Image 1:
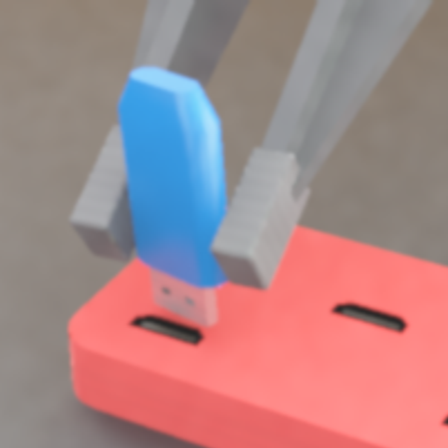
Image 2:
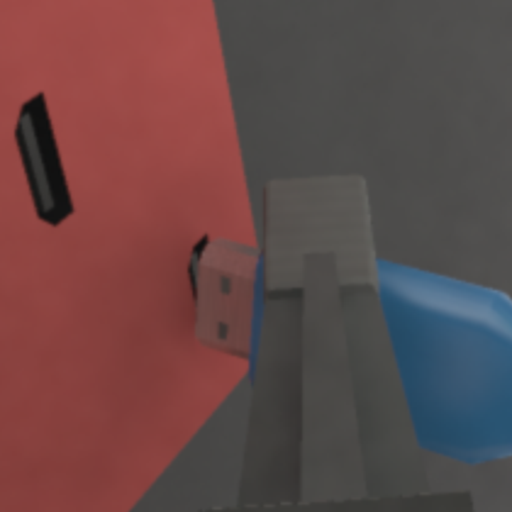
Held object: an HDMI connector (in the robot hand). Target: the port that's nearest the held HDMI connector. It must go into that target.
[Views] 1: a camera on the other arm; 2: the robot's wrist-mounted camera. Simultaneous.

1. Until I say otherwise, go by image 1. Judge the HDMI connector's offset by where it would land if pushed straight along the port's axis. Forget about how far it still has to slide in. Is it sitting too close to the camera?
No
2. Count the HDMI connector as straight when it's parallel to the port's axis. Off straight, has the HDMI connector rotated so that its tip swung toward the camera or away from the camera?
Toward the camera
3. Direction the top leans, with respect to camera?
Away from the camera.
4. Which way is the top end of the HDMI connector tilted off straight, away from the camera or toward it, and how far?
Away from the camera, 2.4 degrees
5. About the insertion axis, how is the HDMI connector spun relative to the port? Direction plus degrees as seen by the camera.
CW 15.4°
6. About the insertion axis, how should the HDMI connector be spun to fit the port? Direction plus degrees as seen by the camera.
CCW 15.4°
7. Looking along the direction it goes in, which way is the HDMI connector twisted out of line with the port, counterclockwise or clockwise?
It's twisted 15.4° clockwise out of line.
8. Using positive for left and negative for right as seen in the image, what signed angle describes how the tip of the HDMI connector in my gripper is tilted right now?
-4.5°
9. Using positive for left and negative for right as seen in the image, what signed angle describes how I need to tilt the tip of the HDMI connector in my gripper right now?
4.5°
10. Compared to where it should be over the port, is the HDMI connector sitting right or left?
right
